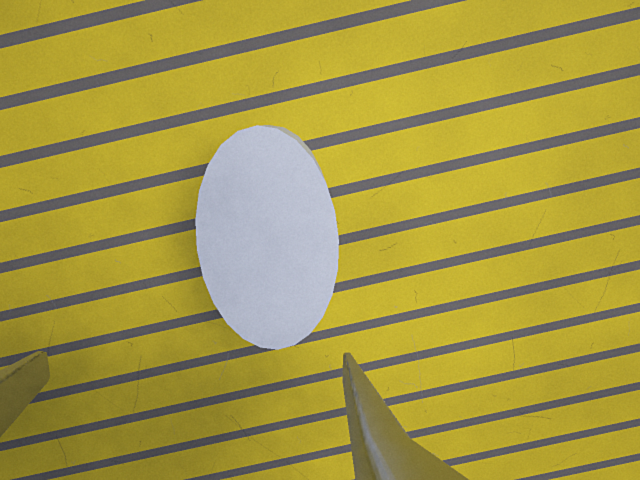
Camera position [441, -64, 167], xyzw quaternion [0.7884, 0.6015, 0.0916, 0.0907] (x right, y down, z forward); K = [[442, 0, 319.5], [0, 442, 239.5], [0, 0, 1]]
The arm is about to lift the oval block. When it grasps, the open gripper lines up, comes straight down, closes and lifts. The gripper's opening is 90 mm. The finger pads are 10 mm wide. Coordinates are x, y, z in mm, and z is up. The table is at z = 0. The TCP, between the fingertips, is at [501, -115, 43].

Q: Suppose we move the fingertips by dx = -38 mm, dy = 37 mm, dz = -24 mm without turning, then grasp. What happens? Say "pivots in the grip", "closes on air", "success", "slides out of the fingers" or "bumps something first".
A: success

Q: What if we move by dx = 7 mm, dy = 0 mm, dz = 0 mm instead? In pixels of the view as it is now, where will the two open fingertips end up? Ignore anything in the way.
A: [58, 384] and [348, 385]

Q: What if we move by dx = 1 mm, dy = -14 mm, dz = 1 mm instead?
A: [4, 380] and [300, 381]
